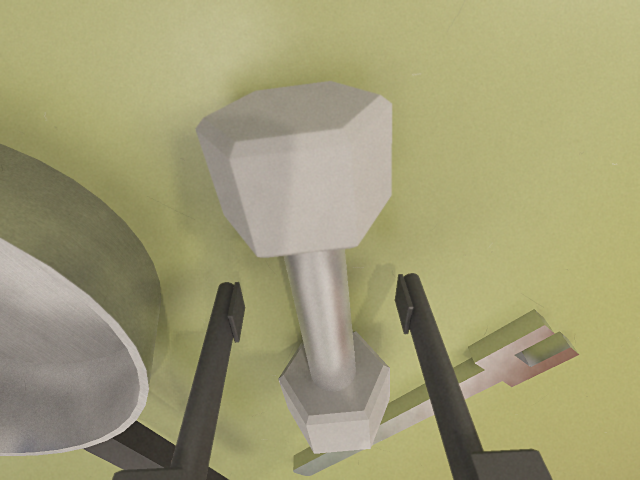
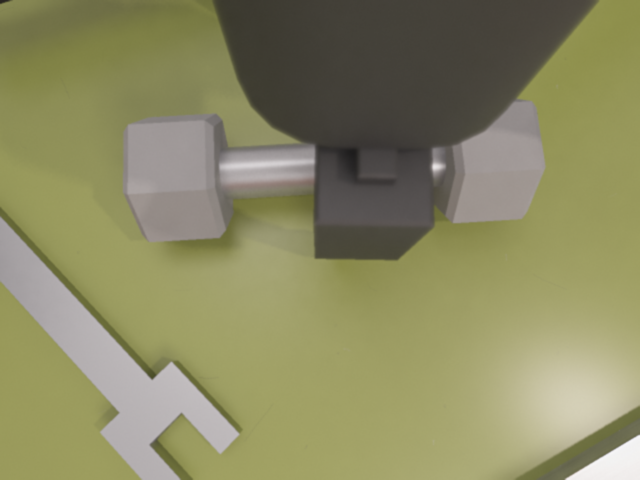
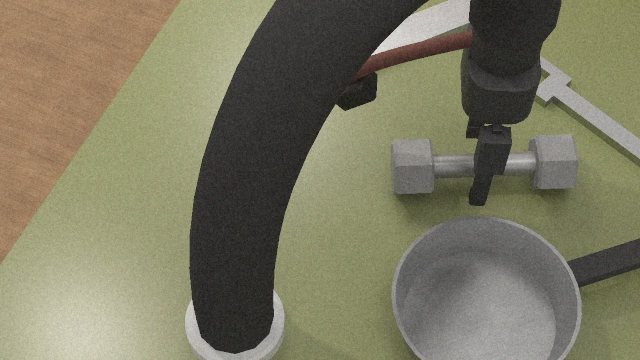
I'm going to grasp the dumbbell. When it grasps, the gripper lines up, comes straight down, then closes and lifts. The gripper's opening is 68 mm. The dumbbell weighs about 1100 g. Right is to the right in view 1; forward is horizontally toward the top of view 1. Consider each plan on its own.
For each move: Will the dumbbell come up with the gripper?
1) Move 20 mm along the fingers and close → Yes
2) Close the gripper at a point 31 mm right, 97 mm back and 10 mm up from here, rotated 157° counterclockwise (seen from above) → No
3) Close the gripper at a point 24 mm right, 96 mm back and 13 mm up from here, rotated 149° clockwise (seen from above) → No
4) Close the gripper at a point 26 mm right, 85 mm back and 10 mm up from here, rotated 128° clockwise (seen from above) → No
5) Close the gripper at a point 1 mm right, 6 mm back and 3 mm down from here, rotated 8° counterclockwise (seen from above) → Yes
